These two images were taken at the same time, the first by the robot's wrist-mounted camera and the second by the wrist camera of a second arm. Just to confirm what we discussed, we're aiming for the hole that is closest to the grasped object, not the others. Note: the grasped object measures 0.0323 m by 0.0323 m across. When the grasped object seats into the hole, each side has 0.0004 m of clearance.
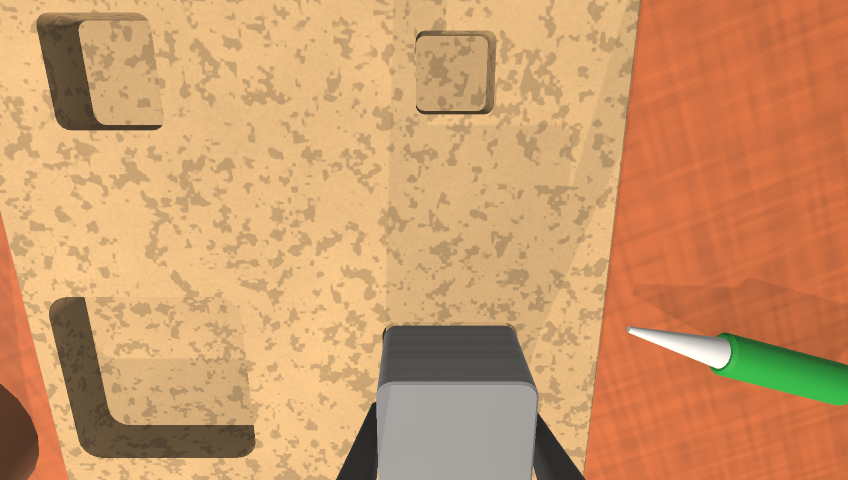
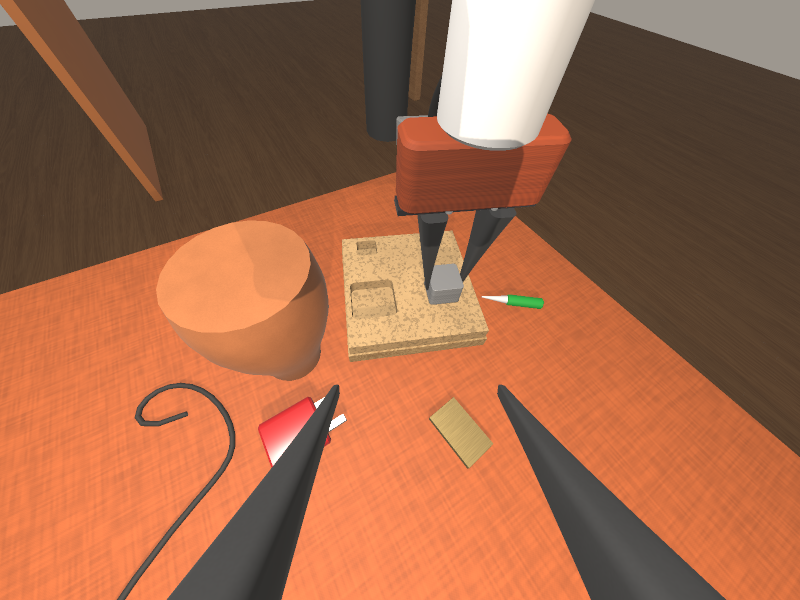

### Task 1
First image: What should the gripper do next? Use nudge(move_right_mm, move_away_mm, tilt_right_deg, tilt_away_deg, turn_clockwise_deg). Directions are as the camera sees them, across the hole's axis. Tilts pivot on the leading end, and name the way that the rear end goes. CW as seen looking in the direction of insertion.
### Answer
nudge(0.0, -0.2, 0, 0, 0)
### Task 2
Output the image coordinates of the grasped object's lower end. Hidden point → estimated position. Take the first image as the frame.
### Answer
(449, 382)
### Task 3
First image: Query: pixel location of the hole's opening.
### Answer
(448, 381)
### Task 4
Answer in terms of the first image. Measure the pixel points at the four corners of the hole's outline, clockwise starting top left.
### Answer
(381, 322), (518, 322), (510, 436), (384, 436)
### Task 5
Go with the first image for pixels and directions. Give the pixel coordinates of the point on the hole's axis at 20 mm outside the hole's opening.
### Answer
(454, 432)
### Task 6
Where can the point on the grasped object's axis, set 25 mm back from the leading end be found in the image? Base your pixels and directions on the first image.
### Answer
(455, 449)
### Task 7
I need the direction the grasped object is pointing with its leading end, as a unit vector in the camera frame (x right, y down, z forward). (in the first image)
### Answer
[0.00, -0.31, 0.95]
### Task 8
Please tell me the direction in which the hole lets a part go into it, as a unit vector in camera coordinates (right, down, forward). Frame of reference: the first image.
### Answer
[0.00, -0.31, 0.95]
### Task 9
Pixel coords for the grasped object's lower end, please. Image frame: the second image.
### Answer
(441, 291)
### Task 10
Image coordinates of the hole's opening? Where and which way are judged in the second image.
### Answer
(440, 291)
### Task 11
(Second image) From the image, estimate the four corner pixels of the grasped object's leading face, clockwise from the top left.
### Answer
(424, 281), (451, 278), (458, 301), (430, 304)
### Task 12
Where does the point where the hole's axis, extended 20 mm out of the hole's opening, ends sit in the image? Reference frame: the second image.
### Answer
(444, 279)
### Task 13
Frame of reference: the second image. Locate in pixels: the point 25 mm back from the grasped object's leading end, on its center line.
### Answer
(444, 276)
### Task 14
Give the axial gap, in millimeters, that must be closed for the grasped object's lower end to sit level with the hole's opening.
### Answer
0.2 mm
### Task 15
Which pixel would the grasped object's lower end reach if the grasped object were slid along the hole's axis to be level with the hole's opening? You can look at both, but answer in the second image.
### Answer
(441, 291)
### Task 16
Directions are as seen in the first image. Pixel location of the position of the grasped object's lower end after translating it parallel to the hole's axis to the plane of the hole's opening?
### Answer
(448, 382)
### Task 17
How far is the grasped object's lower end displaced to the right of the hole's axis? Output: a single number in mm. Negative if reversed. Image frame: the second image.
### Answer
+0.1
